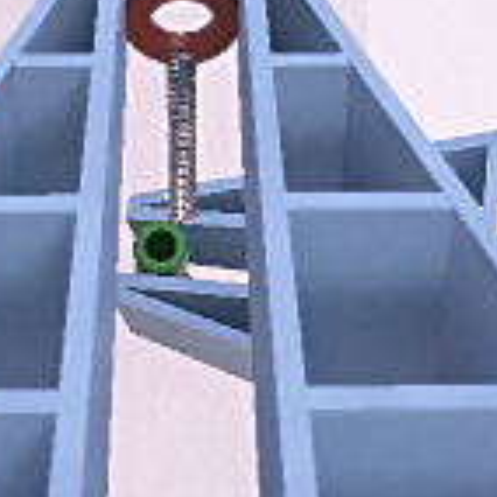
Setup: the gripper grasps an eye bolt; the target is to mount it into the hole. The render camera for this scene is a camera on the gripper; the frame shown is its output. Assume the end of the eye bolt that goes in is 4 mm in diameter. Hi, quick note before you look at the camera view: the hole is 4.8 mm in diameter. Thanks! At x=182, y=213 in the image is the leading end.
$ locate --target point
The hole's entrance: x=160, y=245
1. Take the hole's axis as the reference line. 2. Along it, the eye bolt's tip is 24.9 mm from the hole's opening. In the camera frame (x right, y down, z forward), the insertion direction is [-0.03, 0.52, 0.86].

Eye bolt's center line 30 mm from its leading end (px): x=182, y=46
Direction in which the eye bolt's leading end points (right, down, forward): [-0.02, 0.76, 0.65]
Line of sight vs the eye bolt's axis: 39°
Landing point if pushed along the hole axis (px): x=181, y=276
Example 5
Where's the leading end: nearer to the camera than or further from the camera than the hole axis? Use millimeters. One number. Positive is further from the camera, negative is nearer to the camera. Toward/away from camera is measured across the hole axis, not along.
-5
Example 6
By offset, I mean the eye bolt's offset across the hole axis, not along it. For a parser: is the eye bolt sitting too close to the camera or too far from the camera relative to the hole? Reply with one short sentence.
It is too close to the camera.
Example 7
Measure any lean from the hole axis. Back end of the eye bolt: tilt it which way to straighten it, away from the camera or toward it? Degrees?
Toward the camera, 19°
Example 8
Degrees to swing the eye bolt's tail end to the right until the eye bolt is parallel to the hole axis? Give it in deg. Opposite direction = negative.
0
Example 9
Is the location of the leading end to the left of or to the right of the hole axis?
Right
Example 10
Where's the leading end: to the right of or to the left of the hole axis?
Right
